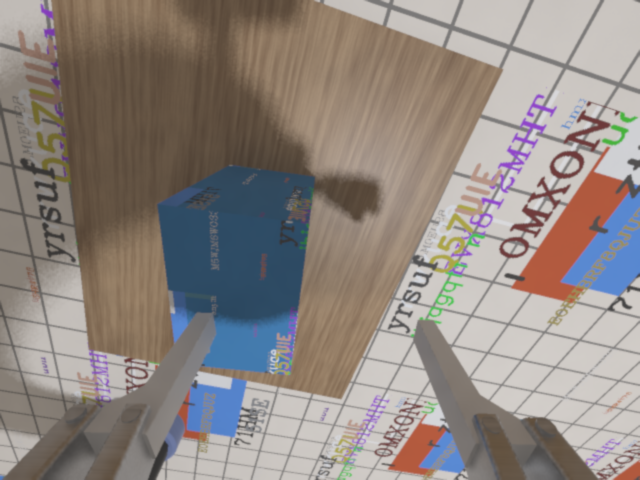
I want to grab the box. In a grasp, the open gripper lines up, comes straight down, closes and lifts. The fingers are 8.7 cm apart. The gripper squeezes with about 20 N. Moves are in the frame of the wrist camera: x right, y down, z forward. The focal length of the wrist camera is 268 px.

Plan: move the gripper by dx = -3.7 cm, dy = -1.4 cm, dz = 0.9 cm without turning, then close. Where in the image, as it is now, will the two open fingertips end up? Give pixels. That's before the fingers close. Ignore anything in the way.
(143, 287) and (330, 293)

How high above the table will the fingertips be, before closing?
8.4 cm

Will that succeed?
Yes
